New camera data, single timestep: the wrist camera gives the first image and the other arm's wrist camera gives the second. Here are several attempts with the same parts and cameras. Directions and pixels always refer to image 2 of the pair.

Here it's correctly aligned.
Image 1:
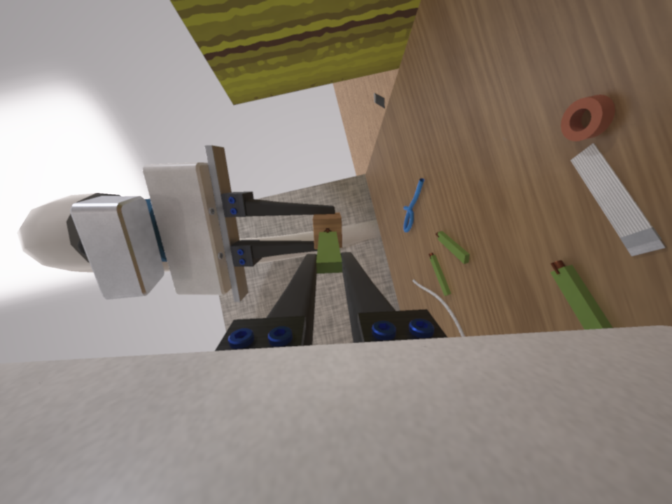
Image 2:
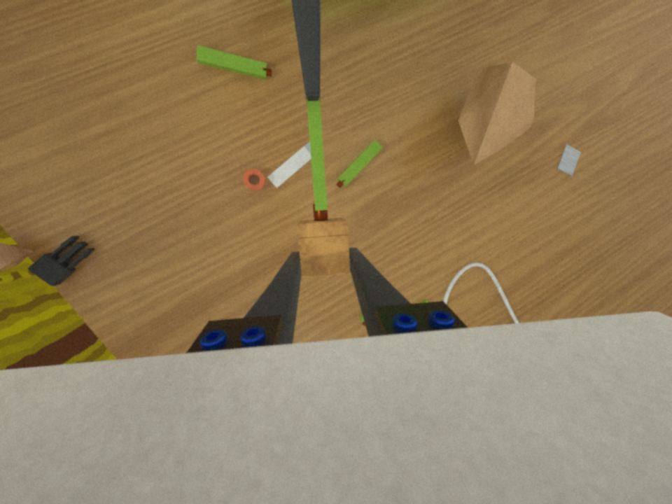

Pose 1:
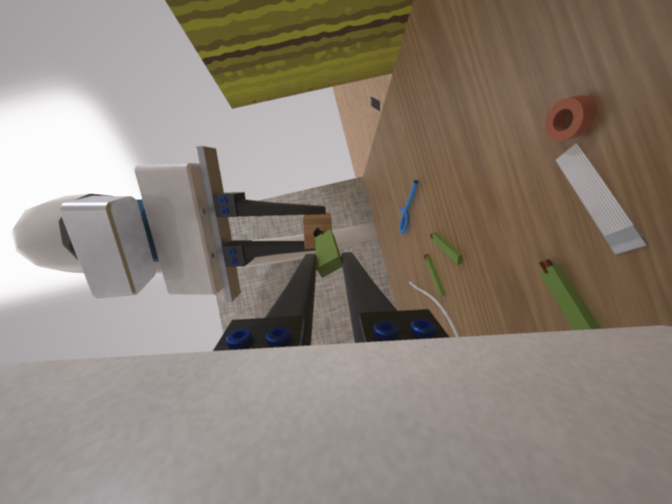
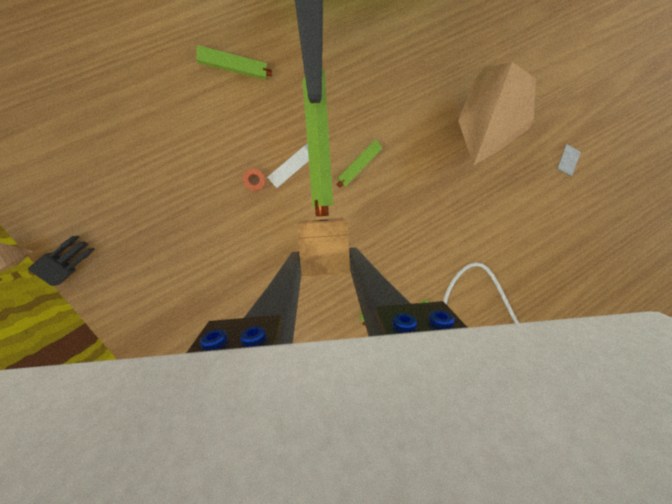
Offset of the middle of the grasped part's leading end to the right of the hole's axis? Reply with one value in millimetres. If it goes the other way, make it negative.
0.7

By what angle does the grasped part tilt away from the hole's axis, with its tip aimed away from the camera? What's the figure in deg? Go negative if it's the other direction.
-2

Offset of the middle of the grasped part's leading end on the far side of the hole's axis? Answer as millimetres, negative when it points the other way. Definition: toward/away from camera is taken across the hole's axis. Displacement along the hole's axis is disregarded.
4.7
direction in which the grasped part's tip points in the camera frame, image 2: [0.06, 0.98, 0.17]

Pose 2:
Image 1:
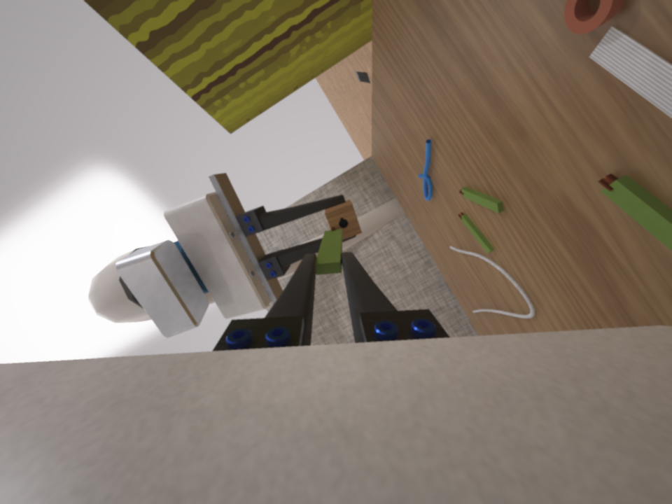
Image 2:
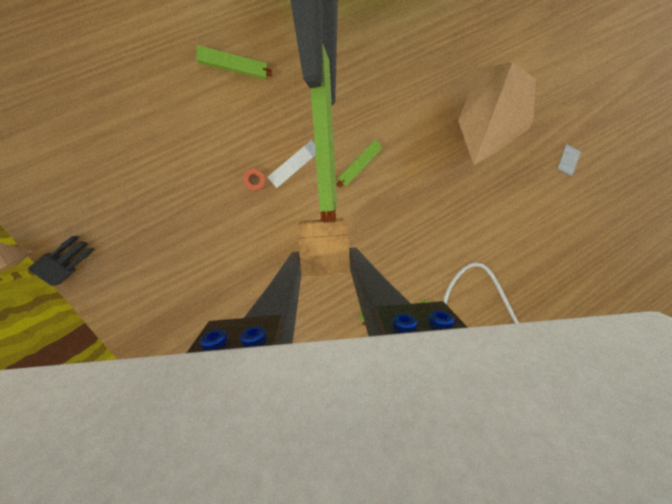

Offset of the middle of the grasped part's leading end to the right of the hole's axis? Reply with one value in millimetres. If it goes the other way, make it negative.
3.4

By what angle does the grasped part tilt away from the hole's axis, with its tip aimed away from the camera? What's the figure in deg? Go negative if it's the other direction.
3

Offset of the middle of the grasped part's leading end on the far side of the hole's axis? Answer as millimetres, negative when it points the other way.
-8.1
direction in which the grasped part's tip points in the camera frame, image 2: [0.06, 0.96, 0.26]
